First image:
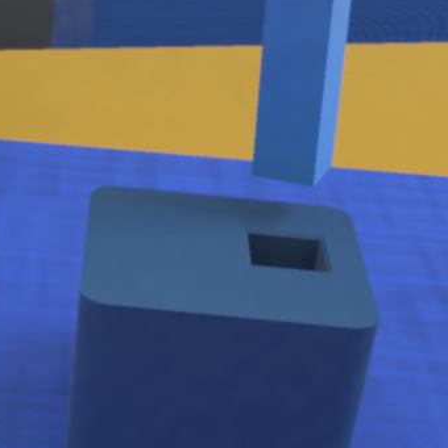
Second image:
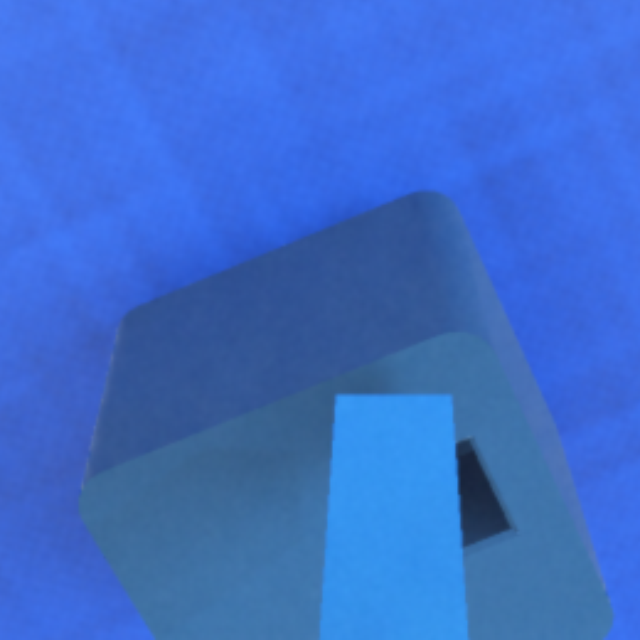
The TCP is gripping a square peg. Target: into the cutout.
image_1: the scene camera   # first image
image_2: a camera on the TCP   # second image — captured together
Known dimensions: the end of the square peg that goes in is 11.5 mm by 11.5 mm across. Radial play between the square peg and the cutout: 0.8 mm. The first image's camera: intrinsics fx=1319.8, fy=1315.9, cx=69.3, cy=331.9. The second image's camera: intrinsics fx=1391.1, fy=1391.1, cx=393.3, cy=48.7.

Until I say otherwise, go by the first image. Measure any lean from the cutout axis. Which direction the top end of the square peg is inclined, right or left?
It is inclined to the left.
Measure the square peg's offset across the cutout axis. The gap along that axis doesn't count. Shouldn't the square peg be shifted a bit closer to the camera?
Yes
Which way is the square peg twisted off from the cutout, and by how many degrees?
Clockwise, 22.8°
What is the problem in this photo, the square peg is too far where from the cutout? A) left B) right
A
